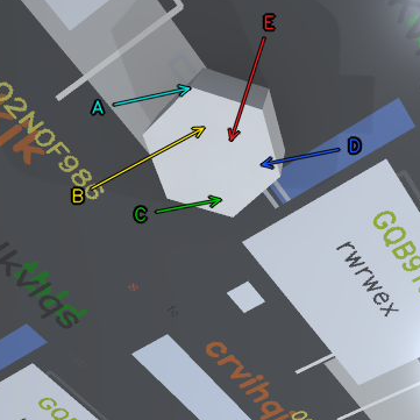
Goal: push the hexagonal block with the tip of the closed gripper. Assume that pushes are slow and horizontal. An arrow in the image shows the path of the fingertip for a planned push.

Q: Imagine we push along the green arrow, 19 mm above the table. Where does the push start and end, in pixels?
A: From (156, 211) to (219, 199)

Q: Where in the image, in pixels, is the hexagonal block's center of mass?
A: (218, 143)

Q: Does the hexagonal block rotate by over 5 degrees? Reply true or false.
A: true
